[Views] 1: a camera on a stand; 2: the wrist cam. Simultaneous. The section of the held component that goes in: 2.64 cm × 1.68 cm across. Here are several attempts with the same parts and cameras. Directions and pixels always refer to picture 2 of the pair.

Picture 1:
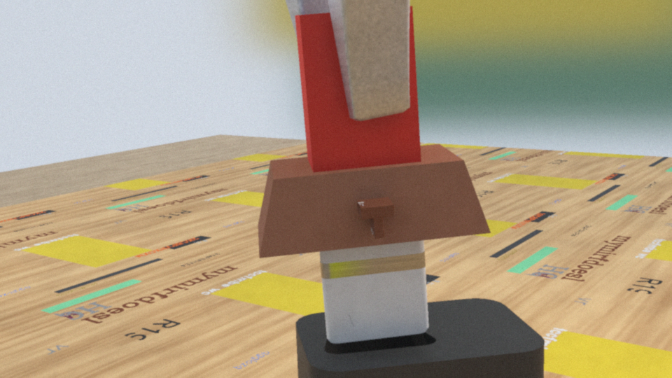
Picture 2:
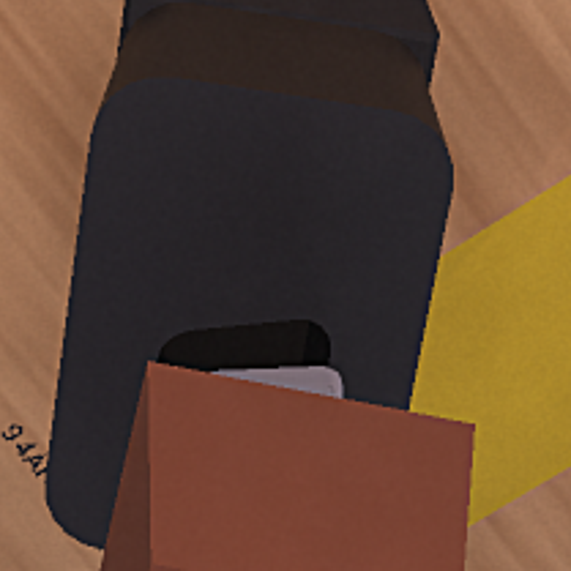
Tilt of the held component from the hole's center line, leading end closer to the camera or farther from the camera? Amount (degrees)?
closer, 3°

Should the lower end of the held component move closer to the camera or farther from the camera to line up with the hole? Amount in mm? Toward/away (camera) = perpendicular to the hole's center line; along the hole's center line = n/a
closer, 0.8 mm

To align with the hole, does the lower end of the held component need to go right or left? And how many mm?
left, 2.0 mm

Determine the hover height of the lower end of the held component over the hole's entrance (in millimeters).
3.4 mm

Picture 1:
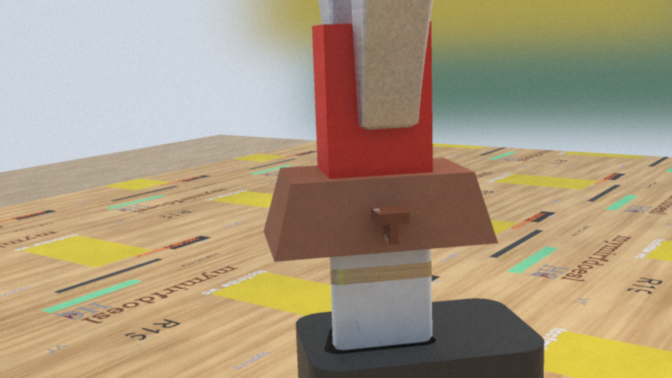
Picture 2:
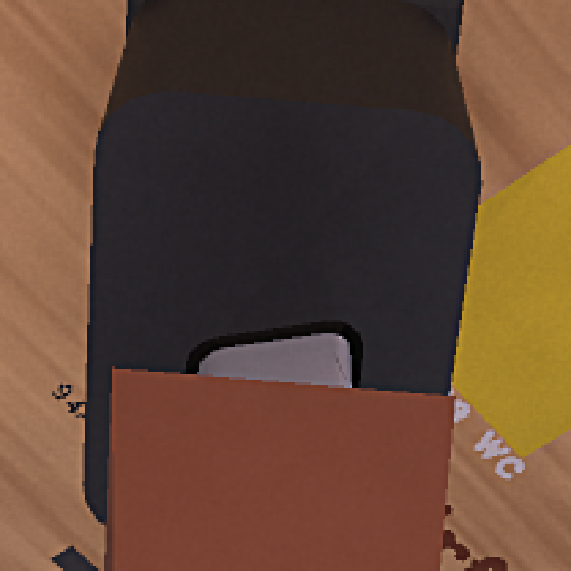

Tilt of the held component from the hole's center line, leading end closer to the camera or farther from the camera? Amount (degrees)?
0°

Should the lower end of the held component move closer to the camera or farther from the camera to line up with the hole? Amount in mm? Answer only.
farther, 0.7 mm

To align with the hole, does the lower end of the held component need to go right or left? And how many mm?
0.0 mm

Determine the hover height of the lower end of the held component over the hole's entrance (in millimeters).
0.2 mm

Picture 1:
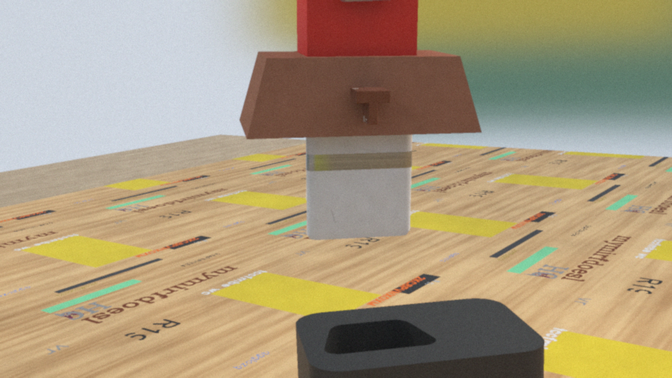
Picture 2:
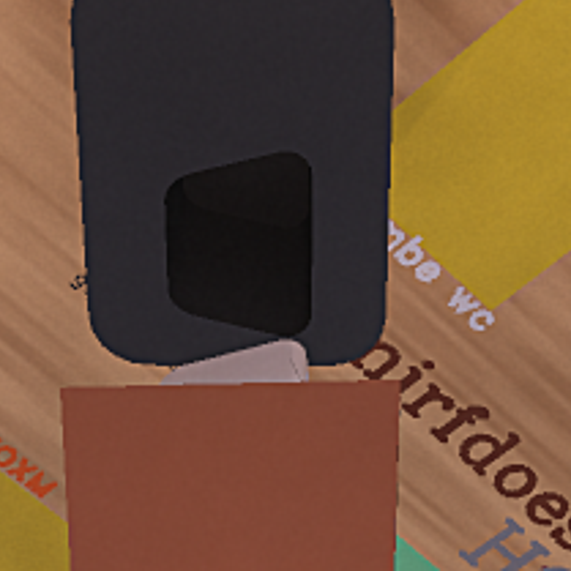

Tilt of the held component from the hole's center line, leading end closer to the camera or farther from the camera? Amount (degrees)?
farther, 2°

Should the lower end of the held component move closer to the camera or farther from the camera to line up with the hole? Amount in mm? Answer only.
closer, 5.0 mm

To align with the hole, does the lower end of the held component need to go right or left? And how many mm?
left, 0.7 mm

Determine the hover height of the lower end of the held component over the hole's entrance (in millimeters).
29.8 mm

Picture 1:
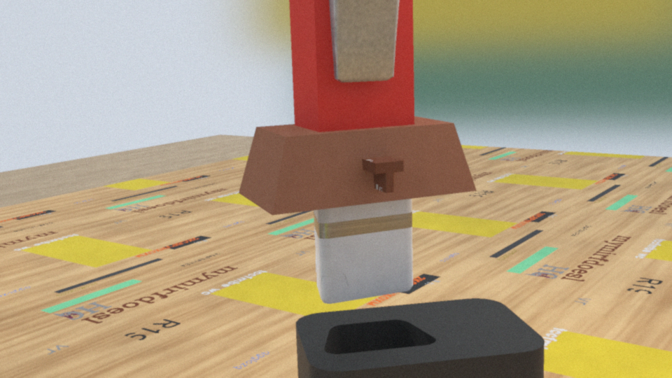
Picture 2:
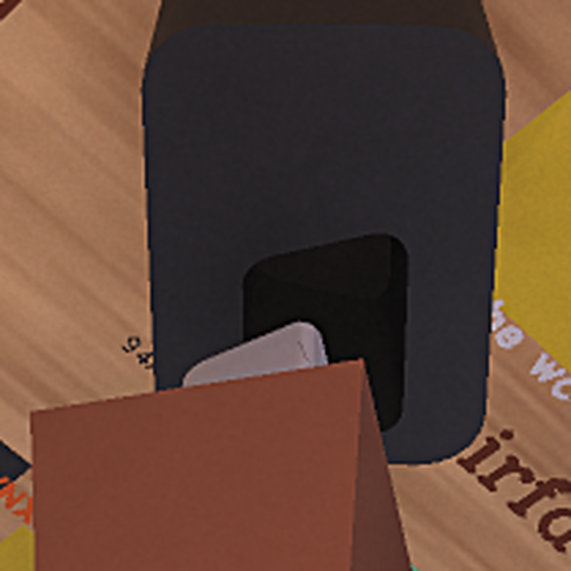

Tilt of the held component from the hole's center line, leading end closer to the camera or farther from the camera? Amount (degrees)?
0°

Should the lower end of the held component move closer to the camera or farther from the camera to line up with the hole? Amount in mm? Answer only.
closer, 3.0 mm

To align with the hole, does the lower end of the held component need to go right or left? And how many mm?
right, 6.5 mm

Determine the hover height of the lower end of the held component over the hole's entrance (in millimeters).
11.2 mm
